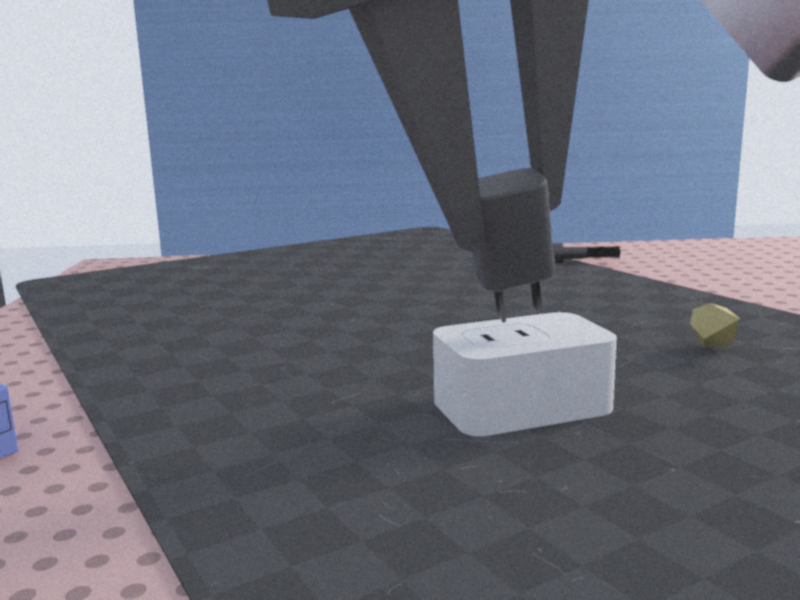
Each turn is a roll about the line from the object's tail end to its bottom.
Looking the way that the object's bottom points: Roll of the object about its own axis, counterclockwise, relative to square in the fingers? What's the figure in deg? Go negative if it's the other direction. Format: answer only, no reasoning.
-27.0

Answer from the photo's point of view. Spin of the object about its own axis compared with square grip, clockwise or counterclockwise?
clockwise

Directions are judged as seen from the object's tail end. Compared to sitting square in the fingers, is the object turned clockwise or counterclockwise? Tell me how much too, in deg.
27.0° clockwise
